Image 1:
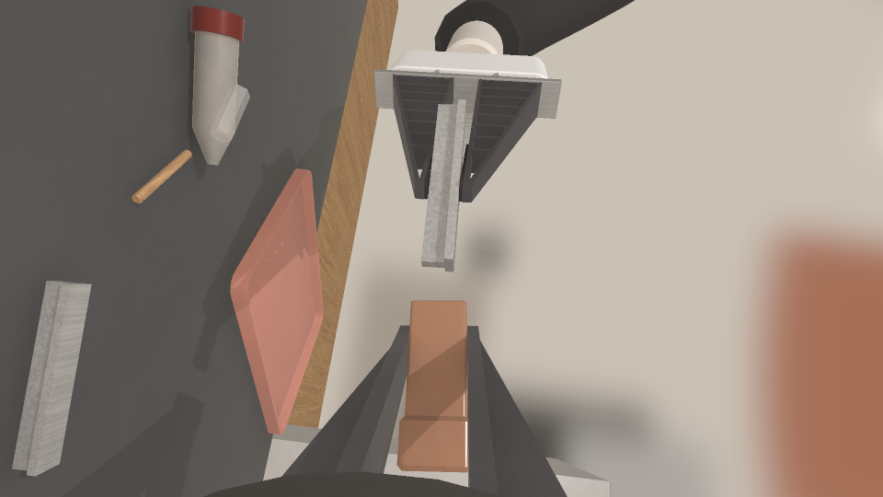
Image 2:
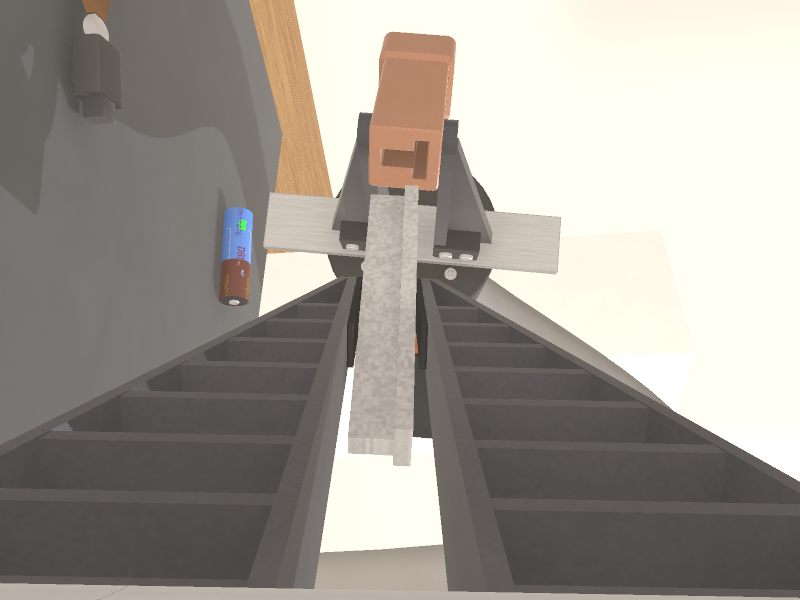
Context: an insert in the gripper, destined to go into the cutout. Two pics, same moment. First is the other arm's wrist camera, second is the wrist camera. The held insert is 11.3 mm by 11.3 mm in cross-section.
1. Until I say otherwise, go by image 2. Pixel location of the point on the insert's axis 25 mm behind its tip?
(389, 273)
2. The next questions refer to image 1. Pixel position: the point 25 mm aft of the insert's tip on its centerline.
(443, 203)
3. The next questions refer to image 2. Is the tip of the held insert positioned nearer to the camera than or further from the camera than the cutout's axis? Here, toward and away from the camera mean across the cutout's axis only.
Further
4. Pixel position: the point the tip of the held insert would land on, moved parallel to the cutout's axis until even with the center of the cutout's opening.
(399, 167)
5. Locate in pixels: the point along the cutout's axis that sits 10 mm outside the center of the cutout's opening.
(400, 183)
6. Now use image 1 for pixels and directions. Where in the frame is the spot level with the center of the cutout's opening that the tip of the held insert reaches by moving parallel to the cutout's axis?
(436, 306)
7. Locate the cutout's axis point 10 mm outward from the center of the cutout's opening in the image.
(440, 281)
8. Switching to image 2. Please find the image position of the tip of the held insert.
(394, 203)
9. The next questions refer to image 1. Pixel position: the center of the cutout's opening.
(439, 308)
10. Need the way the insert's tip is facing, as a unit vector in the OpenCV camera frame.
[-0.08, 0.90, -0.42]
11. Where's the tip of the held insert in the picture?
(437, 264)
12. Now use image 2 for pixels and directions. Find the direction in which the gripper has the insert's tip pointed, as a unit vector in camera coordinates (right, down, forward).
[0.03, -0.70, 0.71]
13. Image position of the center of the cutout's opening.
(404, 159)
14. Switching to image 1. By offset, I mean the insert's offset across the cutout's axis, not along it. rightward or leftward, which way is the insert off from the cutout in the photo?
leftward
